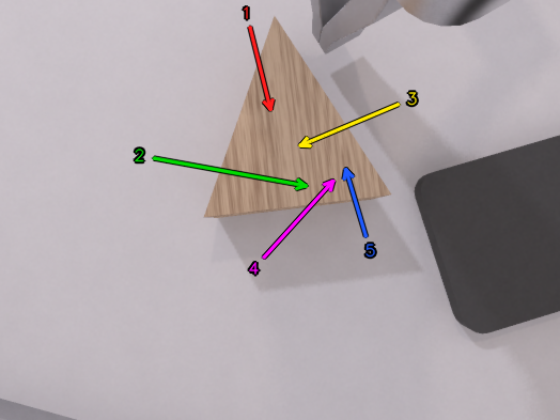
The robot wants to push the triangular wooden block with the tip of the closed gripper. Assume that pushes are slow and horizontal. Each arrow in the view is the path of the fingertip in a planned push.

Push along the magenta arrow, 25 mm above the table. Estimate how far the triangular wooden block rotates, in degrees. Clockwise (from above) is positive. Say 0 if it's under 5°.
-24
